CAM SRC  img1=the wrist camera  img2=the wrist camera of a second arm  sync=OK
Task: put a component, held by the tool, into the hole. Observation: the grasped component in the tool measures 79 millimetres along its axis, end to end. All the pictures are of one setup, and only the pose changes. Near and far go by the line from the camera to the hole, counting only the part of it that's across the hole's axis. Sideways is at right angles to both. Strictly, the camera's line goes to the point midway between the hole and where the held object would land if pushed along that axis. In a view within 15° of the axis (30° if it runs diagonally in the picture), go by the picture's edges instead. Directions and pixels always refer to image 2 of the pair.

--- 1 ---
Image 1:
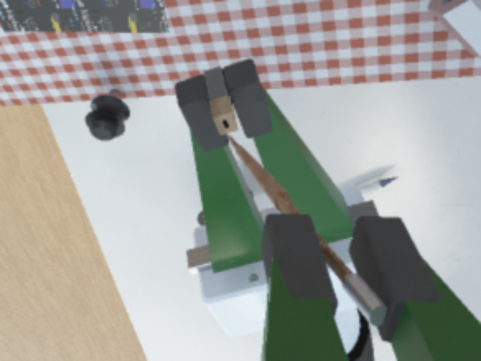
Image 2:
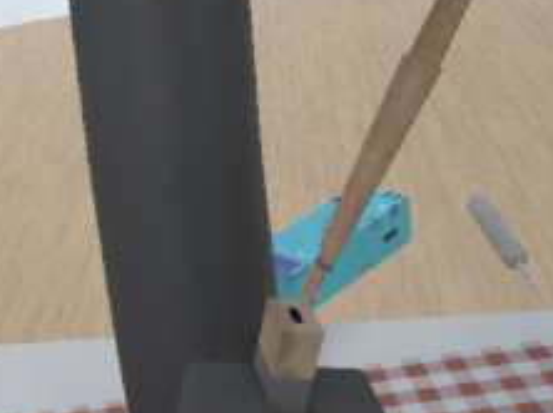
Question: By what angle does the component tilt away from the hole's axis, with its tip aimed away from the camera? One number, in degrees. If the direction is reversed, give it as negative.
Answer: -17
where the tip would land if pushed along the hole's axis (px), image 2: (300, 324)
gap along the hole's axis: 5.0 mm

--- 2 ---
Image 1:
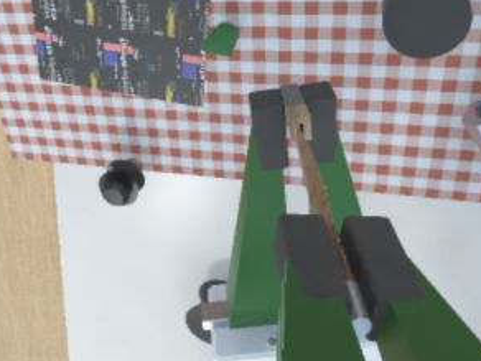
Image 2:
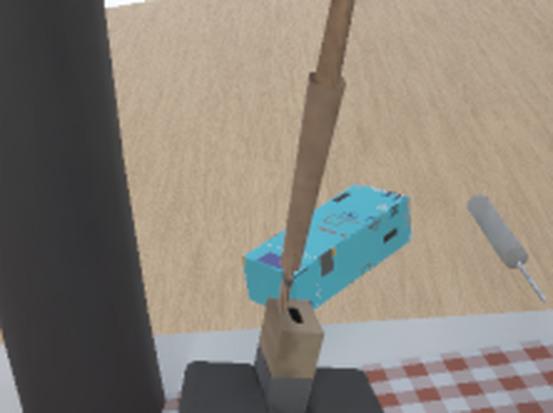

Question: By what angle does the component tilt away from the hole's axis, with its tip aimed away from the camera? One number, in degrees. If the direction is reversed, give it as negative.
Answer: +1
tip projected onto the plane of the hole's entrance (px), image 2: (281, 308)
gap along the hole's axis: 0.4 mm

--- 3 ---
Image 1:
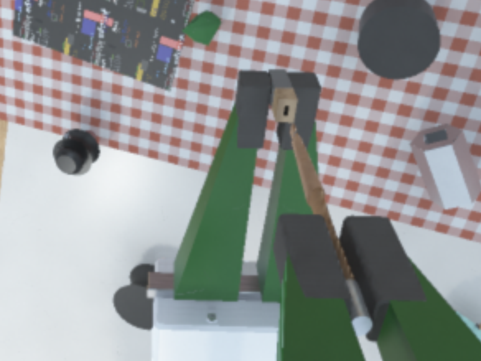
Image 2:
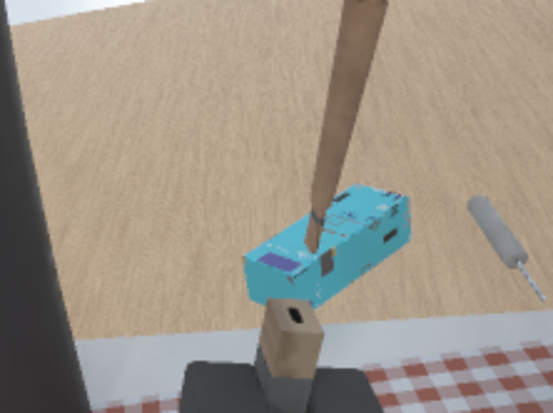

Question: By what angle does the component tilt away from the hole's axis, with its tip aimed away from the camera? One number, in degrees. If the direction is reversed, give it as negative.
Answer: 0
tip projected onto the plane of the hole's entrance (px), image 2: (295, 315)
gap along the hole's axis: 11.7 mm

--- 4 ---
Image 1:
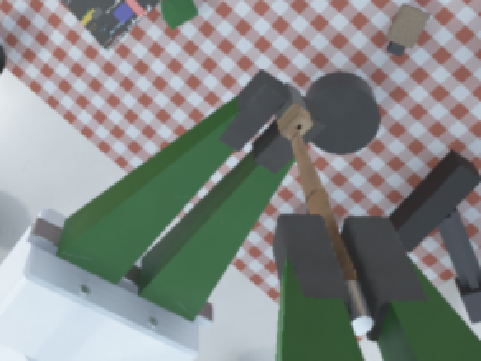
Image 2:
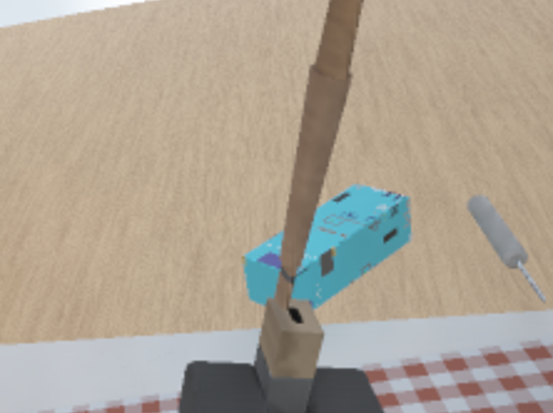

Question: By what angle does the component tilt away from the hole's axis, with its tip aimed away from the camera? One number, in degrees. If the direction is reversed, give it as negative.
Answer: 0
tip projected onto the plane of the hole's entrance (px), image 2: (278, 313)
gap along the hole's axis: 1.9 mm

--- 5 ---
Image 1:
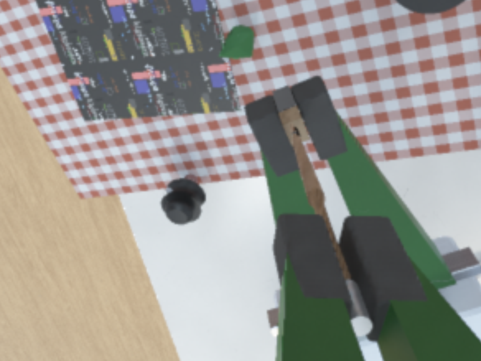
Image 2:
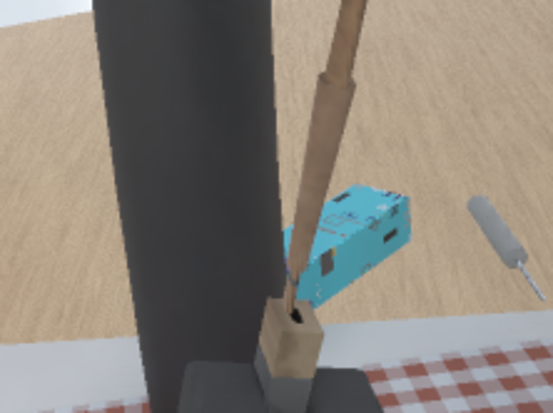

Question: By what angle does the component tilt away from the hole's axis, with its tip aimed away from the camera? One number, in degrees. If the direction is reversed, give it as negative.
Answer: 0
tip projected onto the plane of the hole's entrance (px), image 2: (287, 307)
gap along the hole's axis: 0.2 mm

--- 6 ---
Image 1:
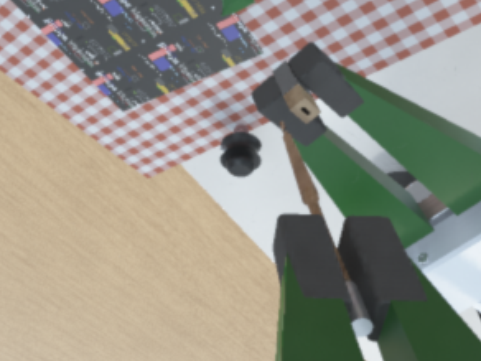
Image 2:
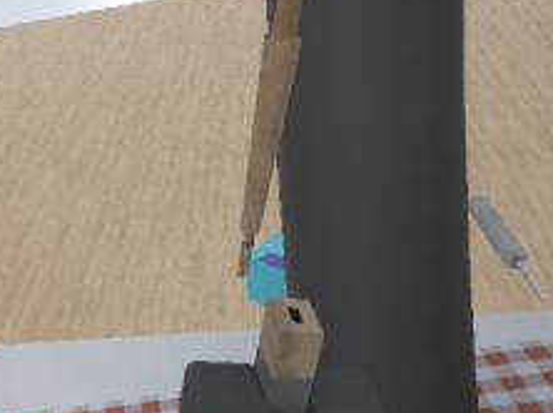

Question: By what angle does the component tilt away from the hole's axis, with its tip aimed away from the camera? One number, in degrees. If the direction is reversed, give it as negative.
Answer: -6
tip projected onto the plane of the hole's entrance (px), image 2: (238, 295)
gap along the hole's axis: 4.1 mm
